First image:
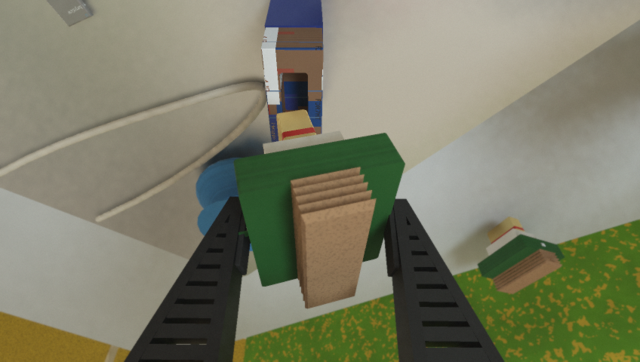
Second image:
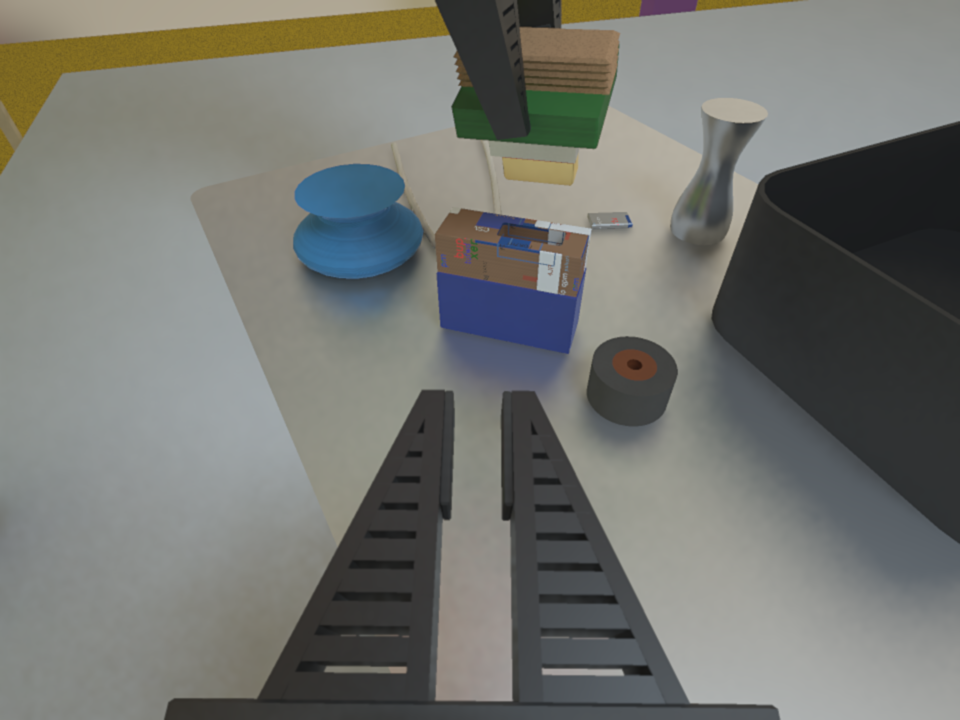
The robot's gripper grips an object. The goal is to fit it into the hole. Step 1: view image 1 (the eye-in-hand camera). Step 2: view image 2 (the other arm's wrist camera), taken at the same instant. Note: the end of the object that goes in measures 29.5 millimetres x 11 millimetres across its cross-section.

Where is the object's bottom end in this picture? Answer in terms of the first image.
(292, 140)

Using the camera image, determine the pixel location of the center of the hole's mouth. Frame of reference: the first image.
(295, 103)

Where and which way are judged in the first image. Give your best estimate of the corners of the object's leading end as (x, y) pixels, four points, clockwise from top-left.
(276, 113), (305, 109), (306, 163), (281, 168)

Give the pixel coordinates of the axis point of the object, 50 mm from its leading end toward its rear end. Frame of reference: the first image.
(329, 251)

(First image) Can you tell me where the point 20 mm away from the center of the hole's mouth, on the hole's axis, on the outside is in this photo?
(293, 130)

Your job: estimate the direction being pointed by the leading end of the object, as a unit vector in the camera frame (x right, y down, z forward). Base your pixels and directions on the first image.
[-0.27, -0.72, 0.64]

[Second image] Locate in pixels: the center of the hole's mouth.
(531, 233)

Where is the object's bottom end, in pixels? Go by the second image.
(541, 174)

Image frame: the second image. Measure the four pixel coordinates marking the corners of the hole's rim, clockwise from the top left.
(503, 222), (566, 232), (561, 246), (496, 235)

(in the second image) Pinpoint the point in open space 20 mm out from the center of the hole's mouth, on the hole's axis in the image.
(534, 193)

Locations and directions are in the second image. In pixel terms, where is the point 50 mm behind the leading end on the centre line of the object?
(536, 57)

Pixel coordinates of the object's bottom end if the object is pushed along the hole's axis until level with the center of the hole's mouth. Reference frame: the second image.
(536, 234)

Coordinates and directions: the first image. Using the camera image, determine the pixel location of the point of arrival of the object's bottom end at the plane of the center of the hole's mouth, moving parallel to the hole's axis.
(294, 99)

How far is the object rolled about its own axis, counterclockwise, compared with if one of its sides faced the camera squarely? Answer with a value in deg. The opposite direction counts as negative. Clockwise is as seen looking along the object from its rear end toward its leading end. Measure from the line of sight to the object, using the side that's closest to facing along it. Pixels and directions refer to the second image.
-15

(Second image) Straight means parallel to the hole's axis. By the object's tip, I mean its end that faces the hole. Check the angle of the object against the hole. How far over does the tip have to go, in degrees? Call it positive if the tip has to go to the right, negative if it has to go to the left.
-5°

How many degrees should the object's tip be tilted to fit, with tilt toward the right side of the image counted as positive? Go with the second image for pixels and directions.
-5°

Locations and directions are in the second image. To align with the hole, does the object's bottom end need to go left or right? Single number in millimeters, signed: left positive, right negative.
2.2

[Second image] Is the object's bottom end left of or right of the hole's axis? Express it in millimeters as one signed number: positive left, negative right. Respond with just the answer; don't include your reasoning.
-2.2

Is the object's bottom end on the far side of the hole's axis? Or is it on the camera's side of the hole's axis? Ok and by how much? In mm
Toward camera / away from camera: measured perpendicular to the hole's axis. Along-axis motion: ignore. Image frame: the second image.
Camera's side, 0.4 mm

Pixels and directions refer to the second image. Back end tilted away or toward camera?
toward

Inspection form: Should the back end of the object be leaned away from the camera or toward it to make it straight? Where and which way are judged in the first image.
The back end should be leaned 2° toward the camera.
